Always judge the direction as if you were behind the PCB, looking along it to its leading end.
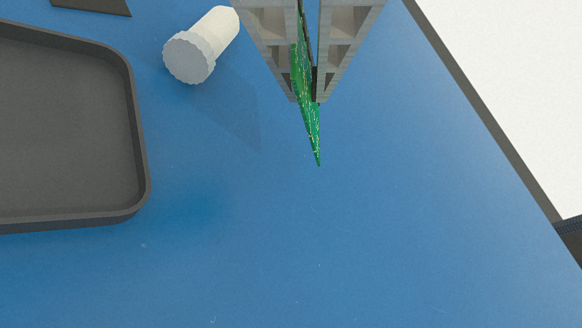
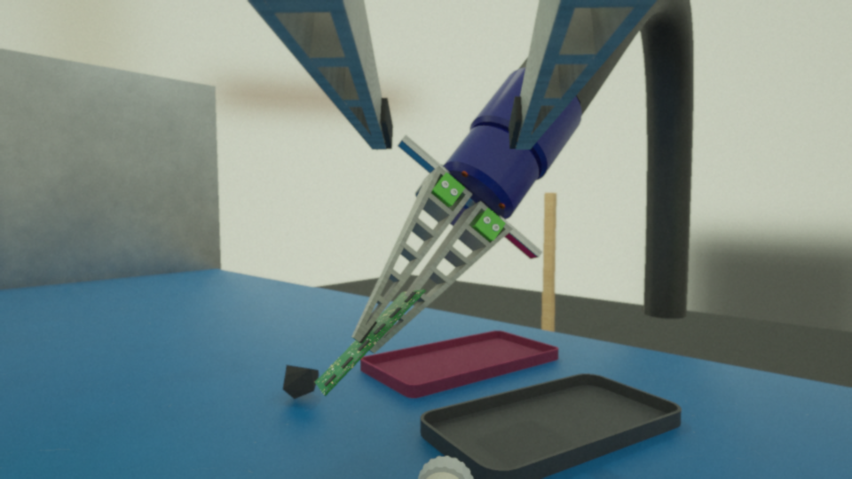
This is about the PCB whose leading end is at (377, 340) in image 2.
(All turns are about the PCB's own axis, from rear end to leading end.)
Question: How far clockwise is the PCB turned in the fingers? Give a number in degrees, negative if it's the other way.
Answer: -8
